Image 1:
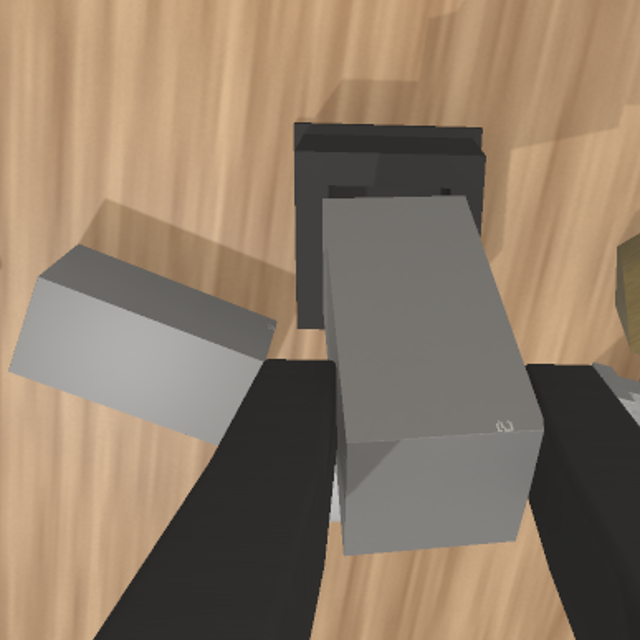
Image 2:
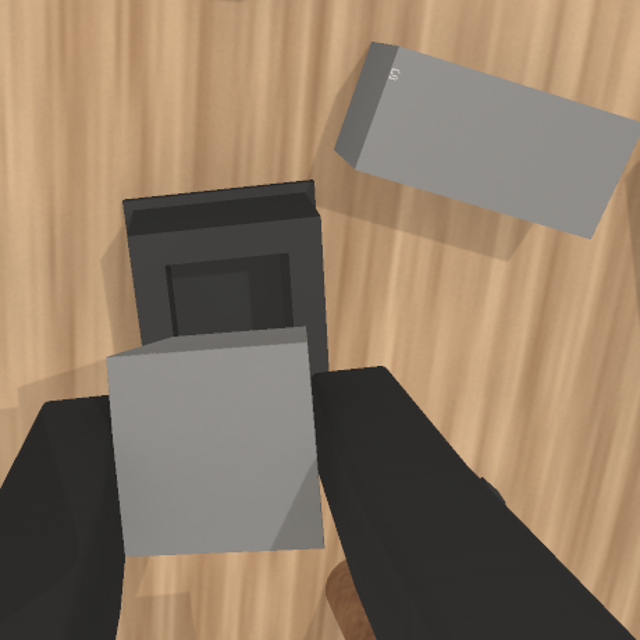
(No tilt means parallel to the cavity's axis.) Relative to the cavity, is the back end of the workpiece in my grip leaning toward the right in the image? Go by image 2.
No
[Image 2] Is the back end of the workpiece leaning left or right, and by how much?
Left, 5°
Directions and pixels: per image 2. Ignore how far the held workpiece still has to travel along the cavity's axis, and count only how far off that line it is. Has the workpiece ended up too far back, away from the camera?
Yes
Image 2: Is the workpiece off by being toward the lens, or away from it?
Away from the lens, 5.5 mm.
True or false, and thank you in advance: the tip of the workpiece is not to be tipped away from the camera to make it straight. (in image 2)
True
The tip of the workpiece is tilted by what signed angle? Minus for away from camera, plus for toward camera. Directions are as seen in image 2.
-20°
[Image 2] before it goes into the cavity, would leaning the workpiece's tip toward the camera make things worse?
no
